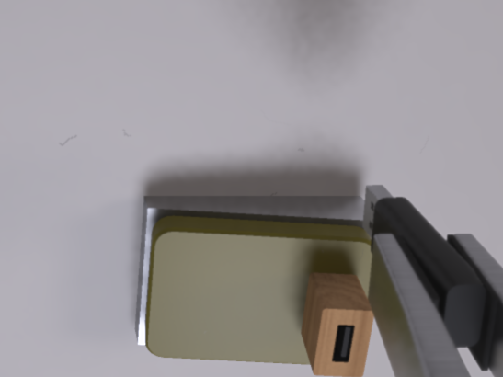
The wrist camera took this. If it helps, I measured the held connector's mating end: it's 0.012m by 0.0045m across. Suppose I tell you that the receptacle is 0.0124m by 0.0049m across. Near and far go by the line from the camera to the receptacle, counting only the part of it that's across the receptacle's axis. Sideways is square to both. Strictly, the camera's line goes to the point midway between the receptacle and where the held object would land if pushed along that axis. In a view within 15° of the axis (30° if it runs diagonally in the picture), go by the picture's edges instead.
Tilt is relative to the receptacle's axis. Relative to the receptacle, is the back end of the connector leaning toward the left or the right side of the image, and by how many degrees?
Toward the right side, 5 degrees
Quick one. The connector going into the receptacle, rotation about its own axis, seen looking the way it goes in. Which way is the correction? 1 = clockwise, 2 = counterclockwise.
1
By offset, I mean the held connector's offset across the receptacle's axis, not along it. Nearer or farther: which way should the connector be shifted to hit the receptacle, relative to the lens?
Farther
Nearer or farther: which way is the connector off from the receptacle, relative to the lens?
Nearer
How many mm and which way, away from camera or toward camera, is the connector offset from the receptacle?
37.3 mm toward the camera.
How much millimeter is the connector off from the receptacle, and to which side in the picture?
22.5 mm to the right
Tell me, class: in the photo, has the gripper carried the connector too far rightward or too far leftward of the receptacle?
It has carried it too far rightward.
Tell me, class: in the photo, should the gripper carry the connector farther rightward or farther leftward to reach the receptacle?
It should carry it farther leftward.
